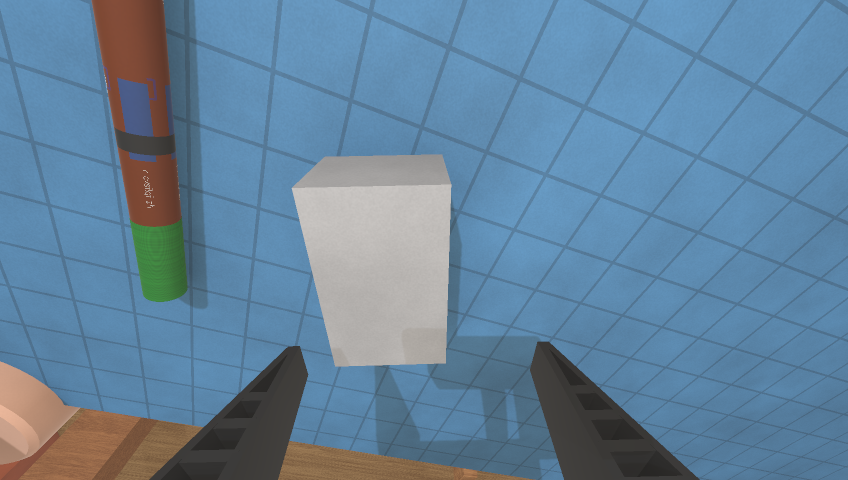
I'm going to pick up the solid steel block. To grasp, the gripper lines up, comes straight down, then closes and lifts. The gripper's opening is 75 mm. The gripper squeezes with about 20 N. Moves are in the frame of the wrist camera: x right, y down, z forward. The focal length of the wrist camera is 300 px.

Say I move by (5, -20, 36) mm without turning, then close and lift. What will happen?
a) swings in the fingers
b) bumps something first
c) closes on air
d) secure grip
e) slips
b
